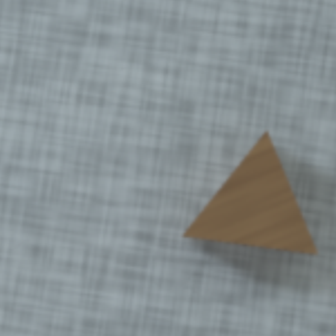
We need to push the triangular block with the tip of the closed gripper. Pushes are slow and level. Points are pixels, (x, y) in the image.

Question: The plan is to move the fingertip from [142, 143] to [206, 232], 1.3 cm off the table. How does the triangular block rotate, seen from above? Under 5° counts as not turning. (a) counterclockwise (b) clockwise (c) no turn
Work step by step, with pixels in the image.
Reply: In the image, it goes mostly down.
The center of mass is at [252, 207].
The push's line passes left of the center of mass.
Pushing down, left of the center of mass, turns it counterclockwise.
Answer: a
